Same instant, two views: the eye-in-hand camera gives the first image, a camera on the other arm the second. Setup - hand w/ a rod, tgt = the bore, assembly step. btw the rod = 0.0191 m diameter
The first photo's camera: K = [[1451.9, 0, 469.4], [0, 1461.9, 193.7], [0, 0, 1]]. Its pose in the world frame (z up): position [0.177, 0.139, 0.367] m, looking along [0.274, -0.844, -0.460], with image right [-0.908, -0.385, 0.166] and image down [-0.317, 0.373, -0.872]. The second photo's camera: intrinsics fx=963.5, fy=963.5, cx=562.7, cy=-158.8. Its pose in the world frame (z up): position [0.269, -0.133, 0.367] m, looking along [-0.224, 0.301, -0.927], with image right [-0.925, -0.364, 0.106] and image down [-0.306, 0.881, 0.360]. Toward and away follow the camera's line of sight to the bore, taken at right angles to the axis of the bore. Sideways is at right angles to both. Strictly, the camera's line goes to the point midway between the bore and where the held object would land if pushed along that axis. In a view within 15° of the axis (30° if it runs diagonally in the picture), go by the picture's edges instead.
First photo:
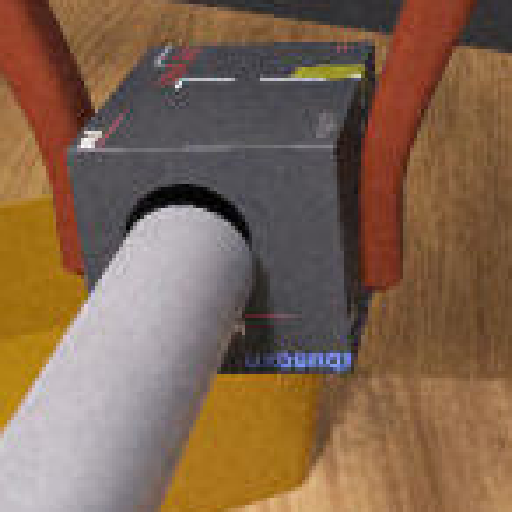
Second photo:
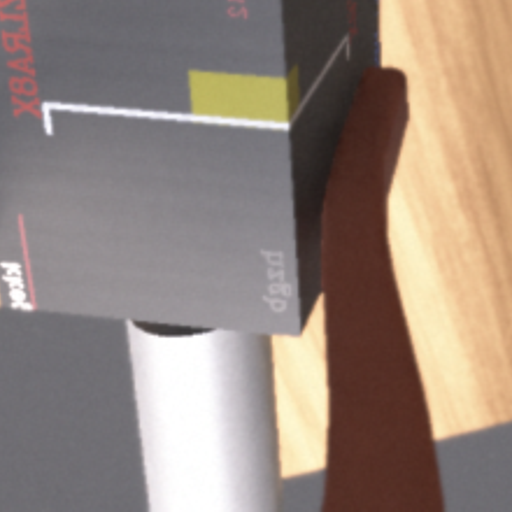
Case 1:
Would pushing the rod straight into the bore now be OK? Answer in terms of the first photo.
Not yet. Shift the rod 1.5 mm to the left and 0.9 mm away from the viewer. Then push it straight in.
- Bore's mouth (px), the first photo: [188, 244]
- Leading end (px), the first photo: [188, 267]
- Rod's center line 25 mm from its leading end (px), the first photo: [142, 354]
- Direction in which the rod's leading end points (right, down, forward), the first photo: [0.05, -0.39, 0.92]
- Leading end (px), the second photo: [198, 286]
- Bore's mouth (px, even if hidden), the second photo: [181, 239]
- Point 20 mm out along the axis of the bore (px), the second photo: [193, 352]
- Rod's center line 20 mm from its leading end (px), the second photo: [208, 396]
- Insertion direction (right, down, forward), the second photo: [0.03, -0.96, -0.29]
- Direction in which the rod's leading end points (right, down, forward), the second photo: [0.03, -0.96, -0.29]
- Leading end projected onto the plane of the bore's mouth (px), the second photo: [193, 240]
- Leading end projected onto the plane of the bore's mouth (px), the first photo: [200, 244]
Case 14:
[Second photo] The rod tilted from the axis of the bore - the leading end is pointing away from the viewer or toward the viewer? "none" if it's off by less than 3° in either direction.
none
